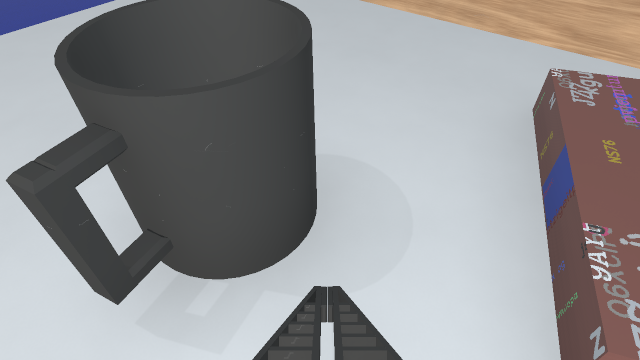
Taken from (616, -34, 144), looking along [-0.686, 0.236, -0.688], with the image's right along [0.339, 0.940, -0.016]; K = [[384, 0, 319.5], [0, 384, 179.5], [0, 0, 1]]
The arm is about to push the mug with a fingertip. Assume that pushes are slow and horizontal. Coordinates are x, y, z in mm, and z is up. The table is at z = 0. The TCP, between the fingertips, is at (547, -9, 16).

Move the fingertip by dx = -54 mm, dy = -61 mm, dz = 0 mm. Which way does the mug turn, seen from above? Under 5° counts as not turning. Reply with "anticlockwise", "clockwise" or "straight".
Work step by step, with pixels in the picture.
The push goes from (327, 293) to (149, 230).
In the picture, it goes mostly left.
The center of mass is at (210, 156). Projected to the push's height, it's at (220, 192).
The push's line passes below the center of mass.
Pushing left, below the center of mass, turns it clockwise.
Answer: clockwise
